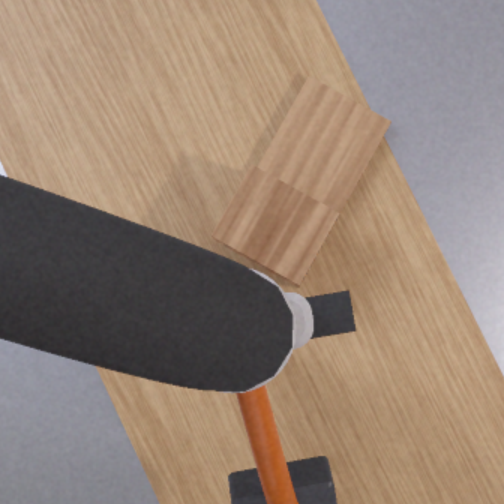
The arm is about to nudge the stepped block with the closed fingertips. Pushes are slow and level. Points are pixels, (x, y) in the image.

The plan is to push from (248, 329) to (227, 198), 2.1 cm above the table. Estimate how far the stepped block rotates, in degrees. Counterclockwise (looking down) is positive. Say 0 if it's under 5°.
-29
